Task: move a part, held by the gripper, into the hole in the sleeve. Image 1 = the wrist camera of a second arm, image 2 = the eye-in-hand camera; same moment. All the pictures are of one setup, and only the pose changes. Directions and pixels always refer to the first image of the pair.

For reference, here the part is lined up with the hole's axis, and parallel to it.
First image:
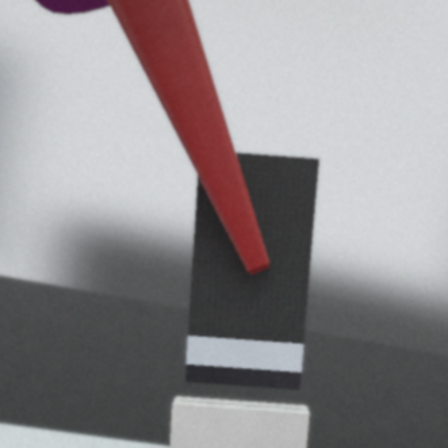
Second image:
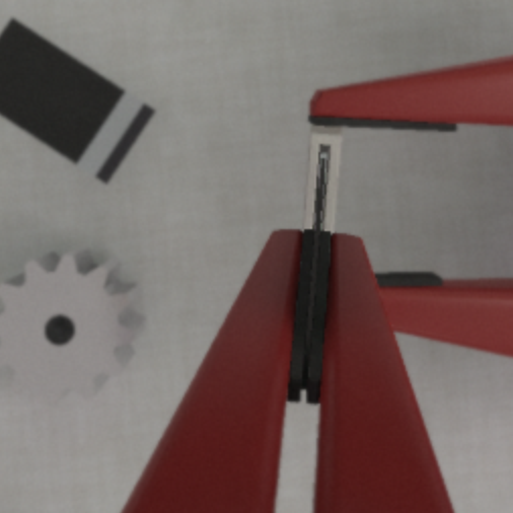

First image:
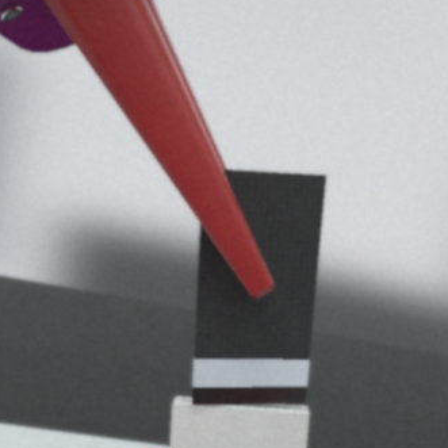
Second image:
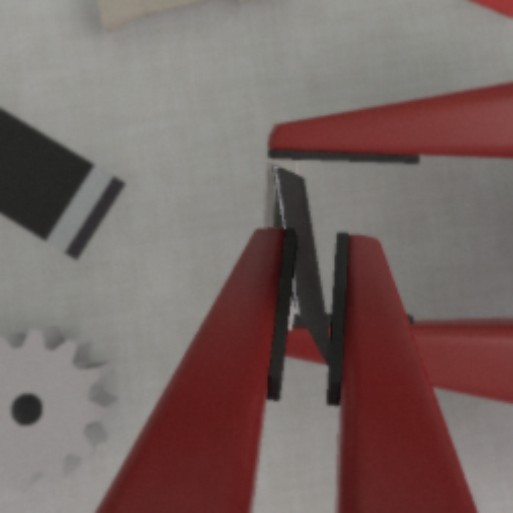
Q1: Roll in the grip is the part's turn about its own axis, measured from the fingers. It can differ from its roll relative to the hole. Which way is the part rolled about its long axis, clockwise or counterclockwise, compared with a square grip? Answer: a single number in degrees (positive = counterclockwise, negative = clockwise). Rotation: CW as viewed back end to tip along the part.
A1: 14.0
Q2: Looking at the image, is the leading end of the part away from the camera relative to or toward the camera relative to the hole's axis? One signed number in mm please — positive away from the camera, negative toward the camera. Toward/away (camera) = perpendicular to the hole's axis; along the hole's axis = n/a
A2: -1.3
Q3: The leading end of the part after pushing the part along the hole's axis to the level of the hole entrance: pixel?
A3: (249, 406)
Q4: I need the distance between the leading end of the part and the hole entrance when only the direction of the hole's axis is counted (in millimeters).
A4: 0.6 mm

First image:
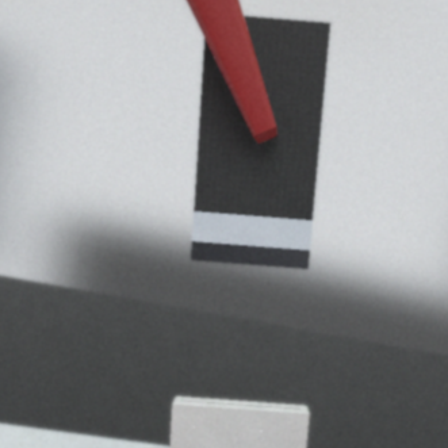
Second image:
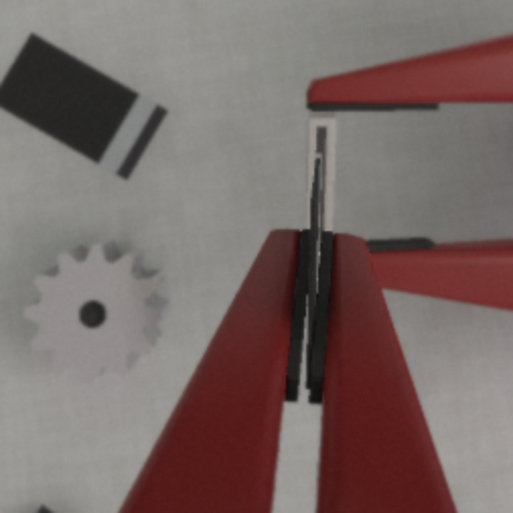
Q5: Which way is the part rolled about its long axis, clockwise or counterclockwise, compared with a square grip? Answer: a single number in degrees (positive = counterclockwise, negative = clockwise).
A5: 3.2
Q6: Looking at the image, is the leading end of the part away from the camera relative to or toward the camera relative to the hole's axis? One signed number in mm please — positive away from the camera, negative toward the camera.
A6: 0.0
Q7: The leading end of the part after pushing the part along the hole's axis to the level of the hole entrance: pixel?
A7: (239, 403)
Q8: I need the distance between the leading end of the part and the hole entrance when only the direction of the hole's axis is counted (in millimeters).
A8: 30.0 mm

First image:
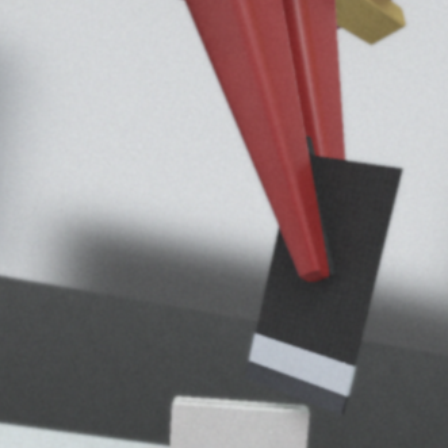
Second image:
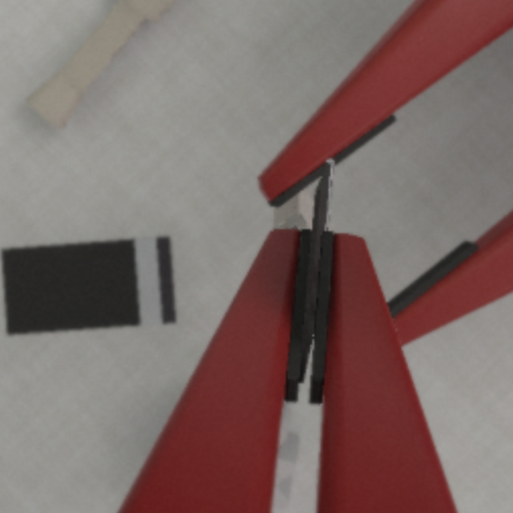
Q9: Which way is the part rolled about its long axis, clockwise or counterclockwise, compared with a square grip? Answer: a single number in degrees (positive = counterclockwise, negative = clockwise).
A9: -0.1
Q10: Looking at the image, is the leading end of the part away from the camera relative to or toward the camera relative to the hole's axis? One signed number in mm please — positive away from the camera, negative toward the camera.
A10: -5.2
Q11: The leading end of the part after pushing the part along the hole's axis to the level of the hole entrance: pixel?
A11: (290, 414)
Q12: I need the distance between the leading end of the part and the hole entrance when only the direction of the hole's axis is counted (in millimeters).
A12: 4.0 mm

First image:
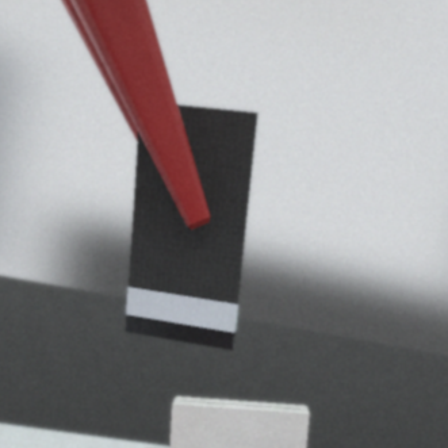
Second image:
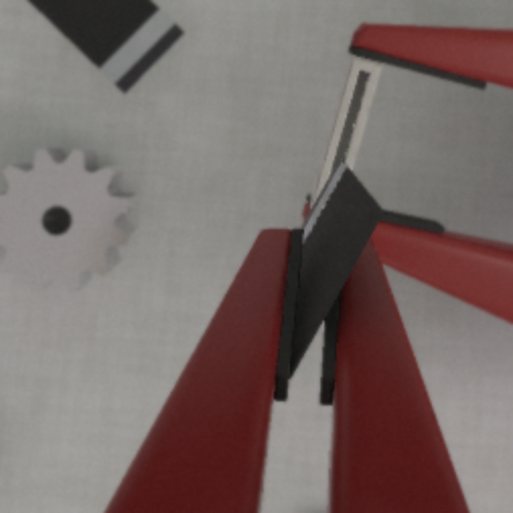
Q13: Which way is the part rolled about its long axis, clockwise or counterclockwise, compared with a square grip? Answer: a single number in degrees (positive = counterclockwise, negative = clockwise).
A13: -24.6
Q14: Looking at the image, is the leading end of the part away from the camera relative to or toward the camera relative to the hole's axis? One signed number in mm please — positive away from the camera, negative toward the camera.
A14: 3.6
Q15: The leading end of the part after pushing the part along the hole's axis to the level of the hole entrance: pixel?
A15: (175, 395)
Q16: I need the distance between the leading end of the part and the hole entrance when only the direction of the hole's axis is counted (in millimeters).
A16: 12.4 mm
